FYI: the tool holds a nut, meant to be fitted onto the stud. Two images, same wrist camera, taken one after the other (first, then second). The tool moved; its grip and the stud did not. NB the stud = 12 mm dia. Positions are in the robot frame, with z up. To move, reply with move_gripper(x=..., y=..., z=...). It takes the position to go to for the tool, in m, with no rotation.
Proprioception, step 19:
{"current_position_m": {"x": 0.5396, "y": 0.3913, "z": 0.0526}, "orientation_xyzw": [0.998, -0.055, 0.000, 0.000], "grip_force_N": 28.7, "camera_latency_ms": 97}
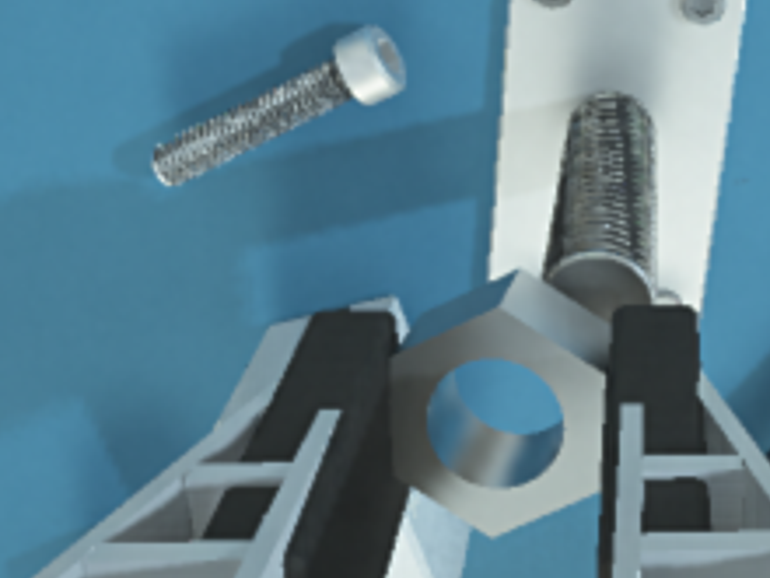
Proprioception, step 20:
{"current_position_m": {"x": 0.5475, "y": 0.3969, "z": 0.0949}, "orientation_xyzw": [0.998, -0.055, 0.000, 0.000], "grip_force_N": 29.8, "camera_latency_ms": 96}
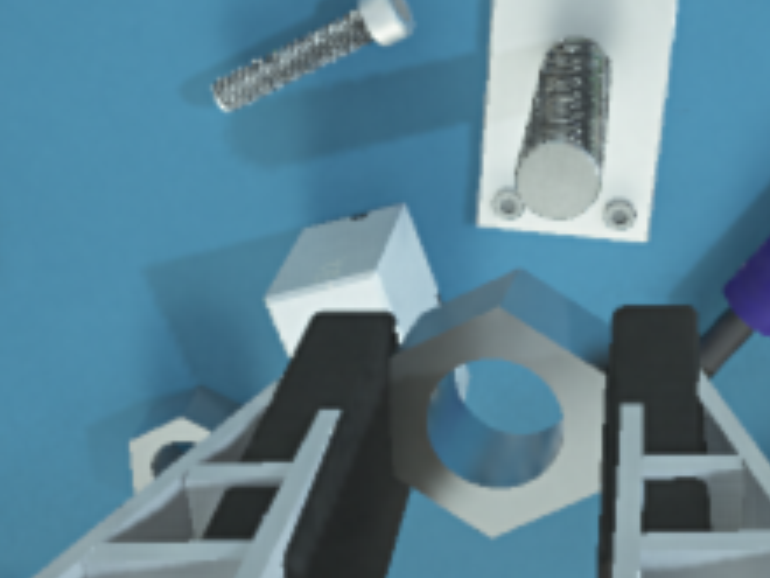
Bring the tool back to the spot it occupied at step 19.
move_gripper(x=0.5396, y=0.3913, z=0.0526)

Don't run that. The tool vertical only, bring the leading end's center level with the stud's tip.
move_gripper(x=0.5475, y=0.3969, z=0.0495)
